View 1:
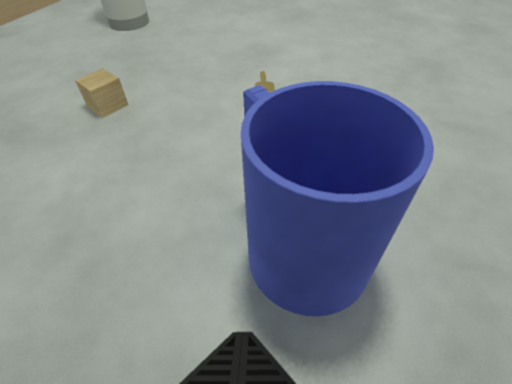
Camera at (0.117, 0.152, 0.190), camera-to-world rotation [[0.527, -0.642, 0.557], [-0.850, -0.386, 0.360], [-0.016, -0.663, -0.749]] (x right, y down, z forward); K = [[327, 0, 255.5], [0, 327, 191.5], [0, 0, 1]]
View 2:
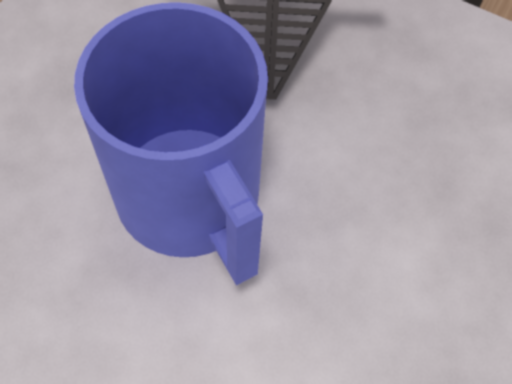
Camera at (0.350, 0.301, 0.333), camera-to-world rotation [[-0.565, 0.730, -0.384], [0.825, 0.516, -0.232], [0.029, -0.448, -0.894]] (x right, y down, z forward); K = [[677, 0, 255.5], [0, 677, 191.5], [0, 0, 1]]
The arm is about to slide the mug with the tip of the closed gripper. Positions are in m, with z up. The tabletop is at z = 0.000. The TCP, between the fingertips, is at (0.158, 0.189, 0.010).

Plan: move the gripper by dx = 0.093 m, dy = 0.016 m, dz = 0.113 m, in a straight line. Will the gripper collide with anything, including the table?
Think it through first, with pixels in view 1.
Path of the gripper's tip: (242, 342) to (315, 51)
Height above the table: 0.010 m to 0.123 m
After 0.042 m, a finger hits the mug at (270, 258).
Answer: Yes

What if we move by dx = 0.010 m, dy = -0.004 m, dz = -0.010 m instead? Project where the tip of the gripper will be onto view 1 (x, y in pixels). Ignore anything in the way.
(259, 336)

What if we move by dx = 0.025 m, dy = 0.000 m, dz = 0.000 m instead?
(266, 303)

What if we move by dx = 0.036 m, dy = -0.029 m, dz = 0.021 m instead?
(327, 296)
